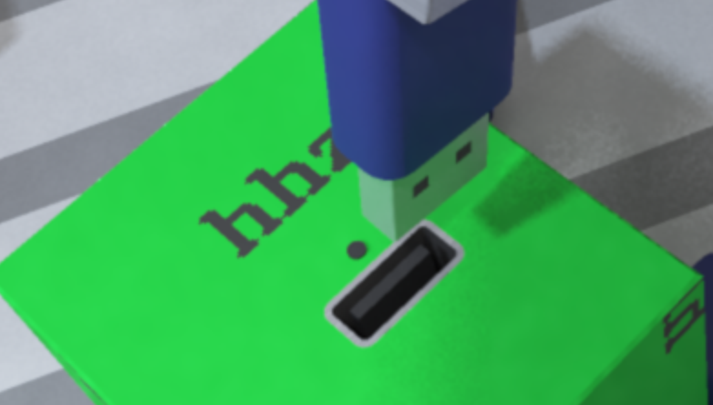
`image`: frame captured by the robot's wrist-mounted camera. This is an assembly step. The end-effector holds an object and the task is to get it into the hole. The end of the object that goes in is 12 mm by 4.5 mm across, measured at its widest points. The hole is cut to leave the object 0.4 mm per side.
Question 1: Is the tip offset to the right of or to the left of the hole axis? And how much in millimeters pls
Right, 5.6 mm
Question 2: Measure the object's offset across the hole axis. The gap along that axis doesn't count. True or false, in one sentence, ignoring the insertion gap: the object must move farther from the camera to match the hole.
False, it must not move farther from the camera.
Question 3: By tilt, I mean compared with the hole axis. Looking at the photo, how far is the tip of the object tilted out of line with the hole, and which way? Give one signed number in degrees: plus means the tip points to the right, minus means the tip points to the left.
-9°
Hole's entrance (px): (394, 282)
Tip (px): (425, 190)
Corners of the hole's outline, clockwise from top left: (328, 311), (422, 223), (460, 253), (365, 343)
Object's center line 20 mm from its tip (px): (422, 50)
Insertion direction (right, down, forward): [0.14, 0.54, 0.83]
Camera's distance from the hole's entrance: 13.9 cm
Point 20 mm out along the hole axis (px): (348, 166)
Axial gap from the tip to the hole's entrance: 9.3 mm
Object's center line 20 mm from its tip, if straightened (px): (381, 55)
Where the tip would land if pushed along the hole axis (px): (442, 242)
